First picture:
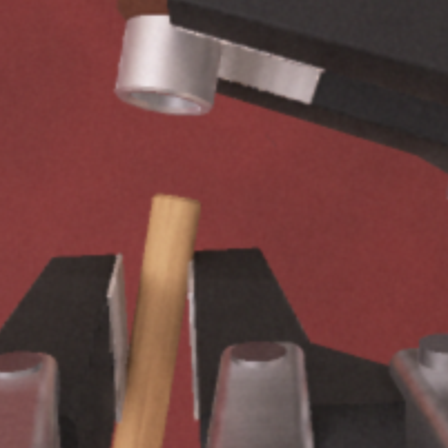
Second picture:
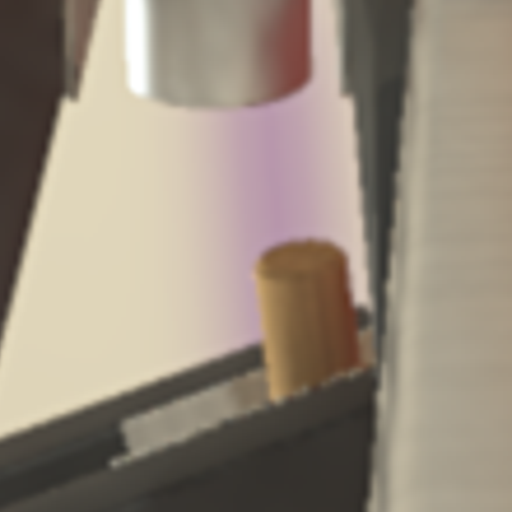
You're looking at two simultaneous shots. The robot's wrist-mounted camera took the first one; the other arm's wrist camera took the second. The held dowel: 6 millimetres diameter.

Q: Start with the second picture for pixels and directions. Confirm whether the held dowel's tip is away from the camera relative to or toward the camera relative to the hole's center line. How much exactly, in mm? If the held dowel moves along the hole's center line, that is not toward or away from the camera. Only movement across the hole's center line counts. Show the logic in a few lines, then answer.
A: The second picture: tip at x=299, y=254, hole at x=221, y=83
The first picture: tip at x=177, y=197, hole at x=163, y=103
Let g be the gap along the axis, d the offset away from the second picture's camera, and s the offset to the right in the second picture
s ≈ 4.6 mm
In the second picture it looks 10.8 mm out along the axis: 0.96 g - 0.29 d + 0.01 s = 10.8
In the first picture it looks 3.6 mm across the axis (right is positive): -1.0 d + 0.07 s = 3.6
Solving: g = 10.2 mm, d = -3.3 mm
Answer: 3.3 mm toward
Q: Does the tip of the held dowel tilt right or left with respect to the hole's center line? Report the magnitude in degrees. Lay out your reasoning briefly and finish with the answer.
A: Tip at x=299, y=254
10 mm back along its center line: x=319, y=403
If it were straight, that would be at x=303, y=404
The difference has a component of 15.9 px right
At about 15.67 px/mm, that's 15.9 / 15.67 = 1.0 mm
Its back end leans asin(1.0 / 10) = 6° that way, so its tip points left
Answer: 6 degrees left
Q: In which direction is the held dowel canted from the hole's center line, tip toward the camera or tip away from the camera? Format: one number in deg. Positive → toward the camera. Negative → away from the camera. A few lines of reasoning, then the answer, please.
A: Tip at x=299, y=254
10 mm back along its center line: x=319, y=403
If it were straight, that would be at x=303, y=404
The difference has a component of 0.1 px away from the camera
At about 7.25 px/mm, that's 0.1 / 7.25 = 0.0 mm
Its back end leans asin(0.0 / 10) = 0° that way
Answer: 0
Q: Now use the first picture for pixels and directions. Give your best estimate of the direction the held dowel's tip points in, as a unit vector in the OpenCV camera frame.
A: [0.16, -0.99, -0.06]
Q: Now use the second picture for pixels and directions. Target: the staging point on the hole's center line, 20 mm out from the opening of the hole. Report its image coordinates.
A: x=231, y=379
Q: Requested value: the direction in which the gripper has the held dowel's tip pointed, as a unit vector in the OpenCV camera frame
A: [-0.13, -0.98, -0.13]
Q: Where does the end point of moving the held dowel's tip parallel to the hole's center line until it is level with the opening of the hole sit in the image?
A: x=295, y=96
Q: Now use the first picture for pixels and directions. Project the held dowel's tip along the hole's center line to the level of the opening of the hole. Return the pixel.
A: x=191, y=116
